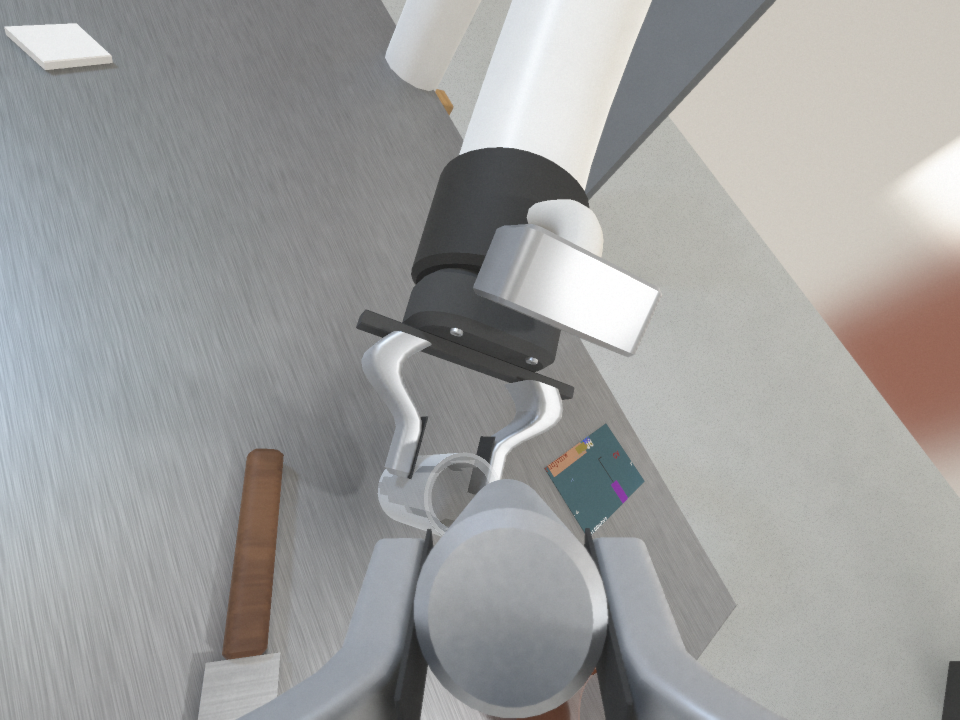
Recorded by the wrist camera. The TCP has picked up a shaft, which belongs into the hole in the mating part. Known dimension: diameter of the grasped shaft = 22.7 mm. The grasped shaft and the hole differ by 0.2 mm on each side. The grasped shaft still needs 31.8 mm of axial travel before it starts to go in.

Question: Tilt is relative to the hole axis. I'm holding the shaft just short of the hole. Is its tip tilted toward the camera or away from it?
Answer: Away from the camera.
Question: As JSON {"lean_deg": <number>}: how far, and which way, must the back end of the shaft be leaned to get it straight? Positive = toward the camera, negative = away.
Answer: {"lean_deg": -29}
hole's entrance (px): (464, 496)
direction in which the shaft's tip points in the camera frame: [0.06, 0.20, 0.98]
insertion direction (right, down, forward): [-0.44, 0.20, 0.88]
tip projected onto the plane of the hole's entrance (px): (462, 510)
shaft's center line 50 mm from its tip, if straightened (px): (634, 544)
